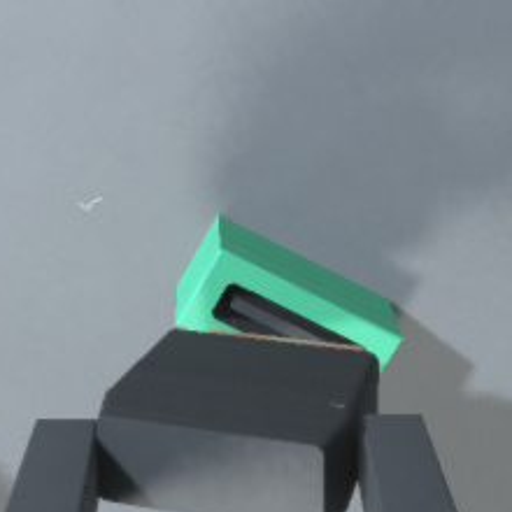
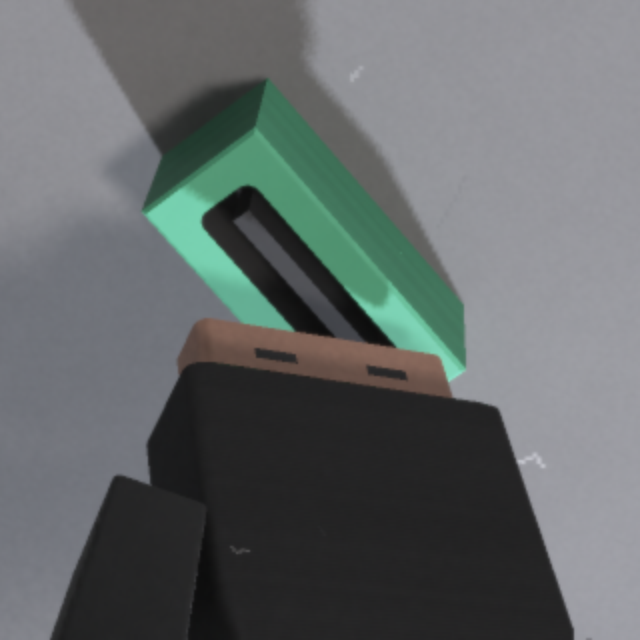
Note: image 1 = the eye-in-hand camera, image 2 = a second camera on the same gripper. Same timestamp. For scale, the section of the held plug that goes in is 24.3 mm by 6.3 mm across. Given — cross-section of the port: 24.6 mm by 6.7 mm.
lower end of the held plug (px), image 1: (283, 358)
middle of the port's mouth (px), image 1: (290, 333)
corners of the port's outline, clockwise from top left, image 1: (229, 279), (371, 349), (349, 384), (208, 316)
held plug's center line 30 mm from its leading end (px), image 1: (221, 450)
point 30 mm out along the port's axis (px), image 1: (311, 457)
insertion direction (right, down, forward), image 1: [-0.03, -0.20, 0.98]
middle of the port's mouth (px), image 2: (305, 293)
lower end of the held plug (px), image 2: (311, 359)
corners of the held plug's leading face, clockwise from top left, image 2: (197, 314), (445, 354), (417, 401), (172, 365)
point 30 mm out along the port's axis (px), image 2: (277, 484)
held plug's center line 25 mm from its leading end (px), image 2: (365, 600)
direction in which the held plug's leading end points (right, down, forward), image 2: [-0.20, -0.52, 0.83]
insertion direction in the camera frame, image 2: [0.03, -0.27, 0.96]
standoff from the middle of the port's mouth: 0.009 m
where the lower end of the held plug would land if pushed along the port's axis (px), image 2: (318, 309)
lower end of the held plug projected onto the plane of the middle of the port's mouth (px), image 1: (278, 326)
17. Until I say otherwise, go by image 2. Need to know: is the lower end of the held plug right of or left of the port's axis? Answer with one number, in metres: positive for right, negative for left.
0.001
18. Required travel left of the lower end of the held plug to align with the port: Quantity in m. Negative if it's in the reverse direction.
0.001
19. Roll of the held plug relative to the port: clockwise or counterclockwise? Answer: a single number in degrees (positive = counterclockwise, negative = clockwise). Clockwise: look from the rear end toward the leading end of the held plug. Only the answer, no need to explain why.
29
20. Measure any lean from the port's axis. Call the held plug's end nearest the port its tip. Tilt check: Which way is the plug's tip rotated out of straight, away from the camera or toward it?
The tip is rotated 15° toward the camera.
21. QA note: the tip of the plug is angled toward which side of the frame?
Left
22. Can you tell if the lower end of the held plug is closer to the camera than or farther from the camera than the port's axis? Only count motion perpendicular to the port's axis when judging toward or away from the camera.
farther
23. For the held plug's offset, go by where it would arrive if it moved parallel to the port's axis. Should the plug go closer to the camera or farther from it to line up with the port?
Closer
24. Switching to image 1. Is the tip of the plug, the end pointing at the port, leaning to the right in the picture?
Yes
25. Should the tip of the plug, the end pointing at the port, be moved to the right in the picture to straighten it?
No
